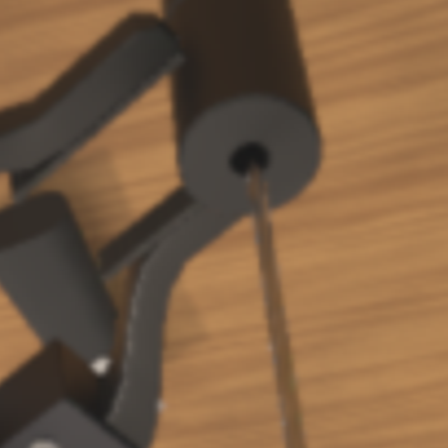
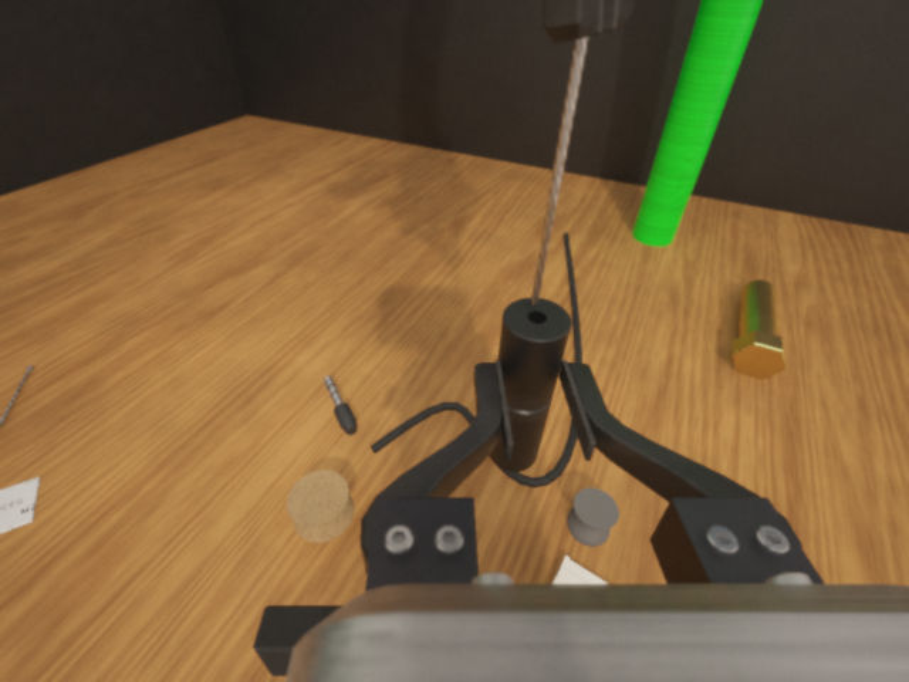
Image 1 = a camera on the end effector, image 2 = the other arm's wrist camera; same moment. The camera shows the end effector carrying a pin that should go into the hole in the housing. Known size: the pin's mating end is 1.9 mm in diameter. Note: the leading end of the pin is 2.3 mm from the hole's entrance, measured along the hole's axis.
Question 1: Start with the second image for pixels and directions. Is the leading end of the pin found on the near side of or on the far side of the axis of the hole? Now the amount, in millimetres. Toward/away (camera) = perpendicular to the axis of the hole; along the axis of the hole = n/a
1 mm to the far side
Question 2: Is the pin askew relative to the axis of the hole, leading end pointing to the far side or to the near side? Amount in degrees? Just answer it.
0°
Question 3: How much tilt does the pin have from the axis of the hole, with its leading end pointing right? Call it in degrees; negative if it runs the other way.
0
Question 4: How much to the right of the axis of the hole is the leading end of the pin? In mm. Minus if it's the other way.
-1
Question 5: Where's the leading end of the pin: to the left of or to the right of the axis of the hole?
left
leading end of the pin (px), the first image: [252, 161]
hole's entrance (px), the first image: [249, 159]
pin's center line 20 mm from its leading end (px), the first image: [270, 280]
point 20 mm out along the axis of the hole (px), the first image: [268, 275]
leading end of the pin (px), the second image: [533, 307]
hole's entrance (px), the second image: [537, 317]
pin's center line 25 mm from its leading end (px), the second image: [550, 211]
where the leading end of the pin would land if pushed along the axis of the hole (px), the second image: [532, 315]
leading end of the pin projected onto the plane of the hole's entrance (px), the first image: [250, 149]
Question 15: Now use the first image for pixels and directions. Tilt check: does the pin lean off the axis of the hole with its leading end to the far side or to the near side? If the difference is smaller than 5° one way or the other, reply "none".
none
